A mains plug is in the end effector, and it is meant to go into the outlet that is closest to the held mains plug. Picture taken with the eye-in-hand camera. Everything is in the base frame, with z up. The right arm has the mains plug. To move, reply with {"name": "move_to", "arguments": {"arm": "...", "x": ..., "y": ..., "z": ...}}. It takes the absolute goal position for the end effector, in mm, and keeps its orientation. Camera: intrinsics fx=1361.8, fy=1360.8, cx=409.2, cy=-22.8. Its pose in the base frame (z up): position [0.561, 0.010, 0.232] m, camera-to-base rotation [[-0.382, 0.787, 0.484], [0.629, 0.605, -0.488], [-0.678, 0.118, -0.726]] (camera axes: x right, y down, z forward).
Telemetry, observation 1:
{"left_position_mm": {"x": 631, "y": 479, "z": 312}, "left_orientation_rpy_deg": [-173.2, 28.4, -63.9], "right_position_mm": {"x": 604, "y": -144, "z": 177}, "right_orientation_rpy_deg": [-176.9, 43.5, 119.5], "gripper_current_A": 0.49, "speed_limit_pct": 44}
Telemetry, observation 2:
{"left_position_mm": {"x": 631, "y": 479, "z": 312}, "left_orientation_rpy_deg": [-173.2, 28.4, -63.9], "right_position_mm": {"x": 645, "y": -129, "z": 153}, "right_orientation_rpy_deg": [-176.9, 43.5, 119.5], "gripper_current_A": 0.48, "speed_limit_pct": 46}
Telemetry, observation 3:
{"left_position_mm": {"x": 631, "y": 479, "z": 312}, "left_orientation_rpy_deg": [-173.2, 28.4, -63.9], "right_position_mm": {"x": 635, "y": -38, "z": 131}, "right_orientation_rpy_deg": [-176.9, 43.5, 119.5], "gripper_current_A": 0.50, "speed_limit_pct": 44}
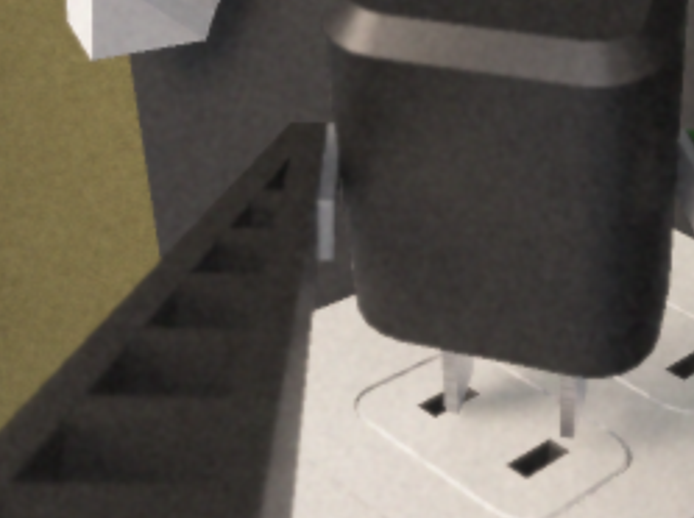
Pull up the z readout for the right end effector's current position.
131

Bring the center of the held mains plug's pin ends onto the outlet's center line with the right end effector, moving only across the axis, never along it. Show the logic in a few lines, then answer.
Now at {"x": 635, "y": -38, "z": 131}
Move by {"x": 0, "y": 0, "z": 3}
x: 635 + 0 = 635
y: -38 + 0 = -38
z: 131 + 3 = 134
Final answer: {"name": "move_to", "arguments": {"arm": "right", "x": 635, "y": -38, "z": 134}}

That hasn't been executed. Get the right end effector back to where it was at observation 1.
{"name": "move_to", "arguments": {"arm": "right", "x": 604, "y": -144, "z": 177}}
